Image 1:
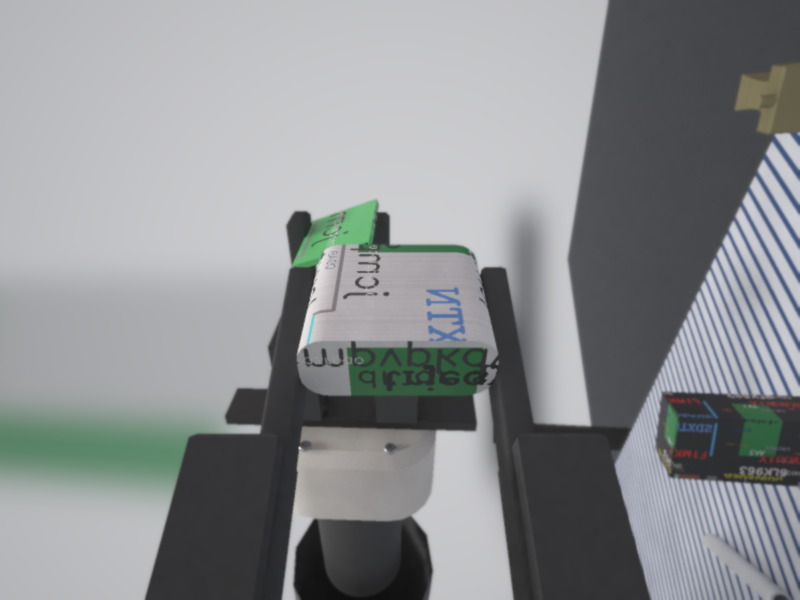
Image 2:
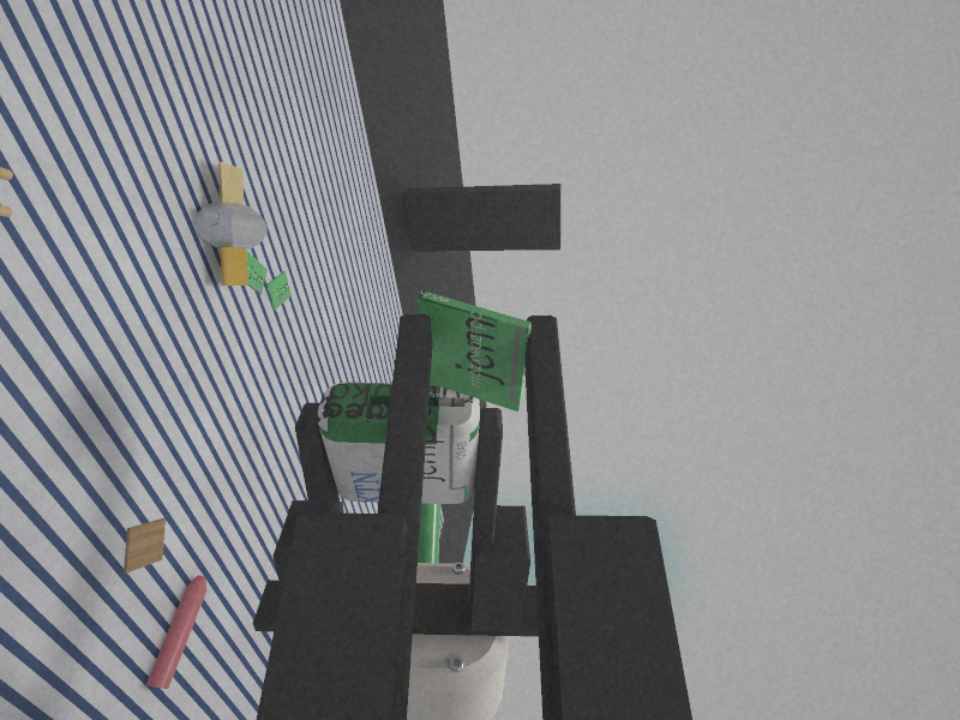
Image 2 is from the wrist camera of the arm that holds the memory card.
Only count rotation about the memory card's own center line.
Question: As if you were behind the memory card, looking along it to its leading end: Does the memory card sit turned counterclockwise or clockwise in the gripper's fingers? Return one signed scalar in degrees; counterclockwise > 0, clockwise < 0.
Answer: -20
